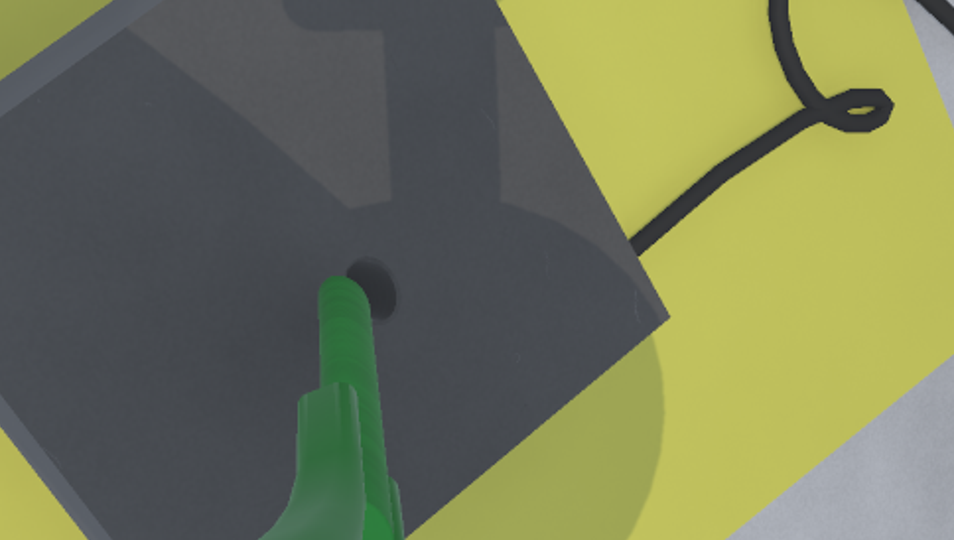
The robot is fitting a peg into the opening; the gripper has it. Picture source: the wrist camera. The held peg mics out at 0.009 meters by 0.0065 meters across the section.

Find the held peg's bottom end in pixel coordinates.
(344, 303)

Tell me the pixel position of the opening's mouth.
(372, 291)

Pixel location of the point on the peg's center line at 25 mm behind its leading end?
(349, 380)

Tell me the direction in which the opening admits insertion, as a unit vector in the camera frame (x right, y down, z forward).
[-0.37, -0.18, 0.91]

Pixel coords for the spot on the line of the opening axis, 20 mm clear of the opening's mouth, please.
(436, 303)

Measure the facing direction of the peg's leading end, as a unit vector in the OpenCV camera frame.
[0.00, -0.46, 0.89]

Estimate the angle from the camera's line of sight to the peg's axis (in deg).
22 deg

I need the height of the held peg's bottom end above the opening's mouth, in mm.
2.8 mm

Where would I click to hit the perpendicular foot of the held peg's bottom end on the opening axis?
(380, 292)

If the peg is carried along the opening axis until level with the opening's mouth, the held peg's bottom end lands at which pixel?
(336, 302)

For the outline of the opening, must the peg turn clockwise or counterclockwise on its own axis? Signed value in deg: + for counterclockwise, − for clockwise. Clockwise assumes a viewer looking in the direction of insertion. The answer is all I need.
3

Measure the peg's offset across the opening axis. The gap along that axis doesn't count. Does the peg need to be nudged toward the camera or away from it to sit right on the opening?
Away from it

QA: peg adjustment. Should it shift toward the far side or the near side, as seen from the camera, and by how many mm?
Far side, 5.1 mm

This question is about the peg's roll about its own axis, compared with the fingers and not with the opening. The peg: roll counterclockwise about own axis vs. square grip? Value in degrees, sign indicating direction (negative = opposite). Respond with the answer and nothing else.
5

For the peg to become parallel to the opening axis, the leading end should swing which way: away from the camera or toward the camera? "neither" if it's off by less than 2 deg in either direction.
toward

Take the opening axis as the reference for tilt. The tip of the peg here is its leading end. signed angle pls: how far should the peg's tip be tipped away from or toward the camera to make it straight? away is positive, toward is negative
-18°

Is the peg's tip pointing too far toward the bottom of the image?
No

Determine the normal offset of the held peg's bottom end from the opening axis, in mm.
5.7 mm
